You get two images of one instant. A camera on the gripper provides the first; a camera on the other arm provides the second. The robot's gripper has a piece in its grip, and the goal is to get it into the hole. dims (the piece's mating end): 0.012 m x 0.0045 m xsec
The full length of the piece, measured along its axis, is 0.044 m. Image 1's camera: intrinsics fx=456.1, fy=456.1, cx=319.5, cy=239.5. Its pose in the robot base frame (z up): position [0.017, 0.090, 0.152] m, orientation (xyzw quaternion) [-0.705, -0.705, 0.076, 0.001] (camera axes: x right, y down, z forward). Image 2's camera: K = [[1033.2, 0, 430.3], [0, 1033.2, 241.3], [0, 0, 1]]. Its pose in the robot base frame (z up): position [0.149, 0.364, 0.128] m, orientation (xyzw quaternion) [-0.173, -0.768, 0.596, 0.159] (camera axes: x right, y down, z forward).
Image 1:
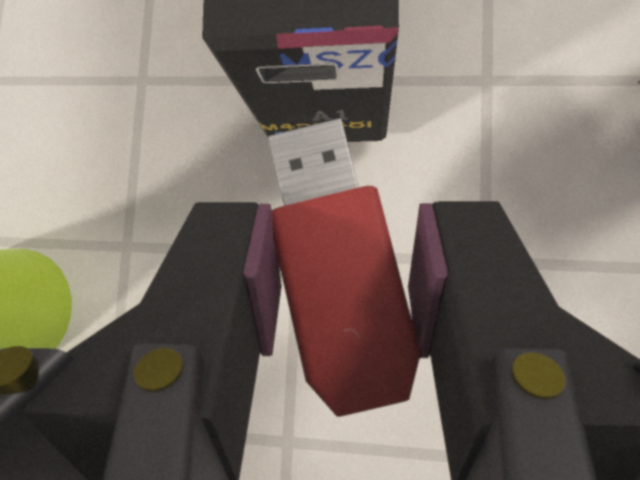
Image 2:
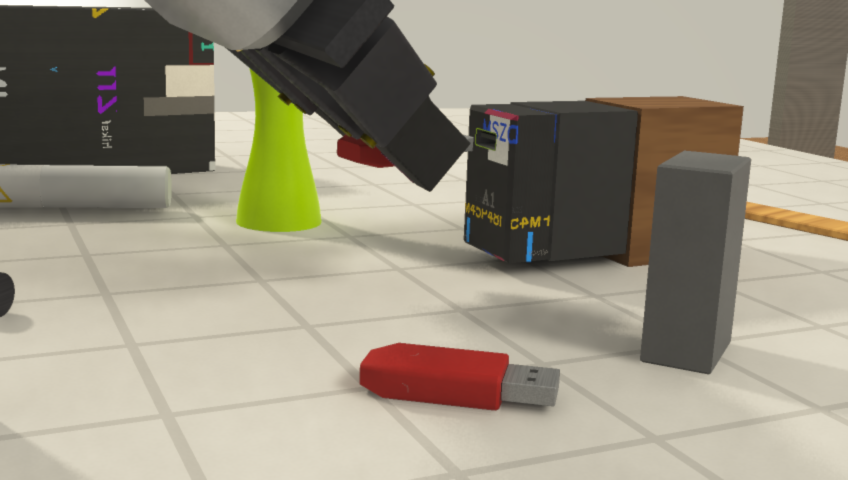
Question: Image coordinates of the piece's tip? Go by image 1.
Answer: x=305, y=131

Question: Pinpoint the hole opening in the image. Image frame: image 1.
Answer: x=298, y=73

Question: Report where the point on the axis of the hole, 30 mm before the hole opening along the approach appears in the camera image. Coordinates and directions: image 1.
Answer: x=296, y=254

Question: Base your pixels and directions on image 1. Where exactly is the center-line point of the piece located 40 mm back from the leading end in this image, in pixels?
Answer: x=365, y=377

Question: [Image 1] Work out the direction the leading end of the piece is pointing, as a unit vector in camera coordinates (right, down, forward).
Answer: [-0.23, -0.96, 0.13]

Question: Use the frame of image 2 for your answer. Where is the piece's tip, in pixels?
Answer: x=460, y=140

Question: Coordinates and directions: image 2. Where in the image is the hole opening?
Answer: x=485, y=139

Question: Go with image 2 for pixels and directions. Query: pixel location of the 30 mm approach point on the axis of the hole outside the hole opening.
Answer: x=401, y=142

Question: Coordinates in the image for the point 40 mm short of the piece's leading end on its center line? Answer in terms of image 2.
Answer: x=359, y=149

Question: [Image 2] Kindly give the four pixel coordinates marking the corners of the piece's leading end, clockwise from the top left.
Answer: x=448, y=130, x=474, y=137, x=472, y=151, x=447, y=144

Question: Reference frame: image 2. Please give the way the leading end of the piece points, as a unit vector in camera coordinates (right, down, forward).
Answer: [0.75, -0.13, 0.64]

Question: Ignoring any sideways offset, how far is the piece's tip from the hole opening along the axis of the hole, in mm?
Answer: 10.0 mm

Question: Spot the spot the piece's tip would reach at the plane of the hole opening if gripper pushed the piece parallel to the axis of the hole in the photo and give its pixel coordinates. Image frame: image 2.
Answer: x=487, y=139

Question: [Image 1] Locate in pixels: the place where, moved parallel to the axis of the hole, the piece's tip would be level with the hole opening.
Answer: x=305, y=73

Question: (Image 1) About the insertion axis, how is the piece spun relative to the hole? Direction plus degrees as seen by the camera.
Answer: CW 3°

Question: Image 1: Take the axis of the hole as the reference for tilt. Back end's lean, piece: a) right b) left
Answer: a

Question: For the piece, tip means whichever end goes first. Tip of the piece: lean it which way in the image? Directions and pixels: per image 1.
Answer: Right

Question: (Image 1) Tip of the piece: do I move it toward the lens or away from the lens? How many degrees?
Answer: Toward the lens, 2°

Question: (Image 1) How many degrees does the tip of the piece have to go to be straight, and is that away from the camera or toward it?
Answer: 2°, toward the camera

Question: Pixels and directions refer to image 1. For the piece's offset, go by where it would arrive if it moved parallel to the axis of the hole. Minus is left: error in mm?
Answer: 1.2 mm

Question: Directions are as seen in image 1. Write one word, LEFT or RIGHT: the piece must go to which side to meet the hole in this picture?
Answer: LEFT
